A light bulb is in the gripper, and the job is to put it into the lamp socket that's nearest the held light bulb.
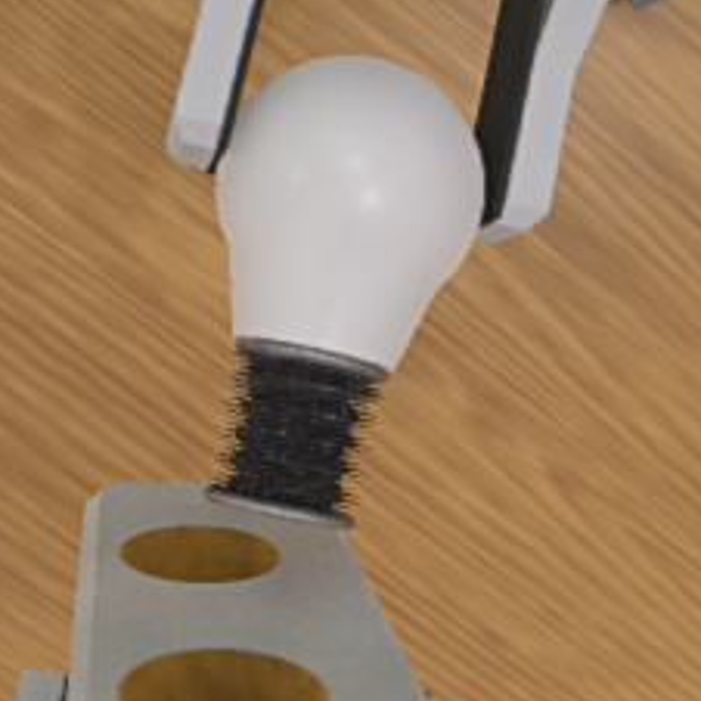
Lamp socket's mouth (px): (200, 552)
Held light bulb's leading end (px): (278, 514)
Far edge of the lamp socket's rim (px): (203, 525)
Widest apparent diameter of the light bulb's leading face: 148 px
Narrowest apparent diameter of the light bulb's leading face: 8 px
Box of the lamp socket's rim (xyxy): [119, 525, 281, 583]
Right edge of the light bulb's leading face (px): (350, 529)
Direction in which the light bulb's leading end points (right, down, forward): [-0.21, 0.98, 0.04]
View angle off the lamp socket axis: 69.3°
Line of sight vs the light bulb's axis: 87.1°
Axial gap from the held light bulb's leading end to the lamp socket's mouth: 7.6 mm
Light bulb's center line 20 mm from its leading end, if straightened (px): (289, 324)
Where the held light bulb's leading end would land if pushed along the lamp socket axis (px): (274, 582)
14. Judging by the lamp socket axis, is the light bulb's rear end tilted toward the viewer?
No
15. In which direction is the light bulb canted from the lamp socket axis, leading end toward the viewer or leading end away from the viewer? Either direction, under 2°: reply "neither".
Toward
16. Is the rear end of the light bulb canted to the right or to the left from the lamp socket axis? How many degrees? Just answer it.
9.5° right
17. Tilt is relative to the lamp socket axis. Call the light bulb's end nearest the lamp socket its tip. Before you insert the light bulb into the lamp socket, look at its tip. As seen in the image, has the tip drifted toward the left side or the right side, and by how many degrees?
The left side, 9.5 degrees
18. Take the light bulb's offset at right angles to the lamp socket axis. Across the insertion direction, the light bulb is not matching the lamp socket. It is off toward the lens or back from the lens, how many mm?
Toward the lens, 7.9 mm.
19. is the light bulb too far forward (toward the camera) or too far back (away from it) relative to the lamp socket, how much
too far forward, 7.9 mm
